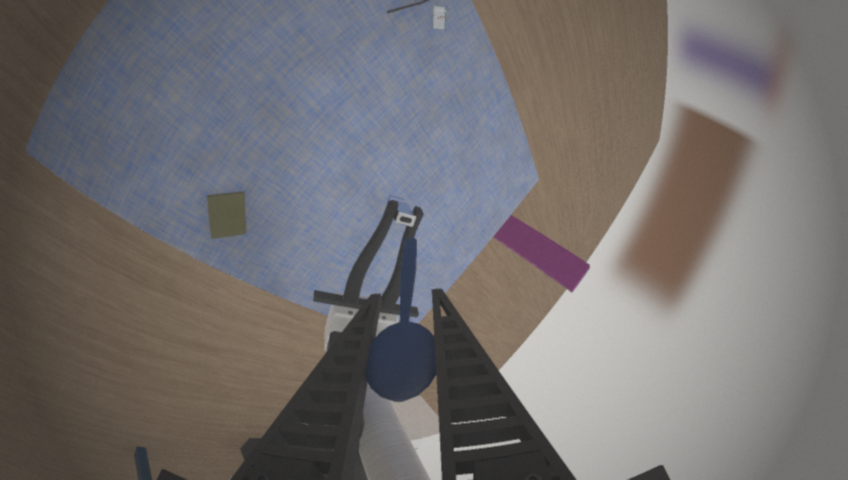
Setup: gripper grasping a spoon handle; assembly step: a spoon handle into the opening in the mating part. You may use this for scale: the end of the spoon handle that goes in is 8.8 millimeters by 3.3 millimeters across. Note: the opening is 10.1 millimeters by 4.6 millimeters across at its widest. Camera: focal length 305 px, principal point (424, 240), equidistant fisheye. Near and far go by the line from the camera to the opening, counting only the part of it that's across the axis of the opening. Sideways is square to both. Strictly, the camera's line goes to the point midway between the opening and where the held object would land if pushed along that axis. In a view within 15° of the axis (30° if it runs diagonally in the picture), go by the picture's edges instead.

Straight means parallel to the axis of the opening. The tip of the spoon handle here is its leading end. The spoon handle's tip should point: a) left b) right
a
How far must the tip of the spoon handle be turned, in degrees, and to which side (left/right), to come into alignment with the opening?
11 degrees, left
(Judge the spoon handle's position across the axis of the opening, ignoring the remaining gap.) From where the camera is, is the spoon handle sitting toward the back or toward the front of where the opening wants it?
back
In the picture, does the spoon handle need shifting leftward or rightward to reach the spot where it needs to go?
It needs shifting rightward.
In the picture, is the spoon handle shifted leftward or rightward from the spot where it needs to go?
It's shifted leftward.
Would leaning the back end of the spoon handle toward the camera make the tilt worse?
Yes
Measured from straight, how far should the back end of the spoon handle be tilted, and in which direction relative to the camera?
9°, away from the camera
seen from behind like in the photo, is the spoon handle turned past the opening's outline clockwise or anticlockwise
anticlockwise
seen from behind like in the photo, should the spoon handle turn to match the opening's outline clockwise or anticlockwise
clockwise
